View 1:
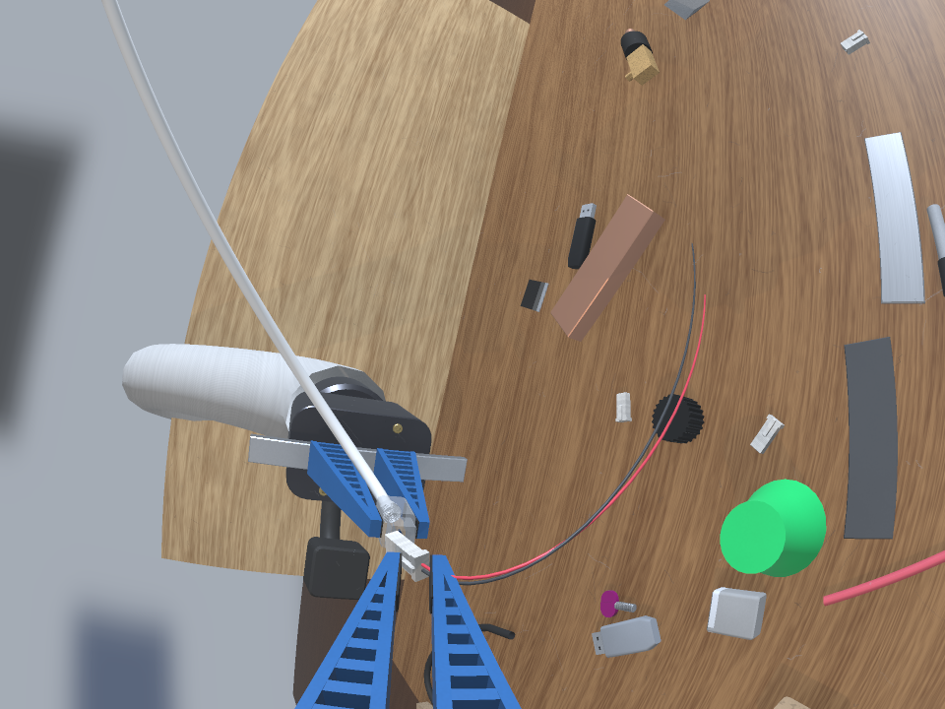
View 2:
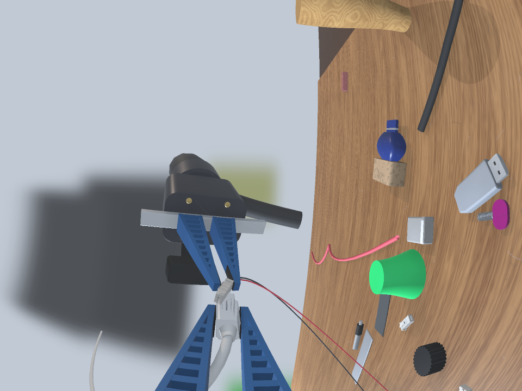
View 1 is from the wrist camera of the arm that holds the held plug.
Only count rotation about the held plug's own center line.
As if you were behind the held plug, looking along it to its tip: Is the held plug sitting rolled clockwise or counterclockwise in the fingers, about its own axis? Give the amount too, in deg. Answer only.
5.0 degrees counterclockwise
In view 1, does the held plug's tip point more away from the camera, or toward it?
away
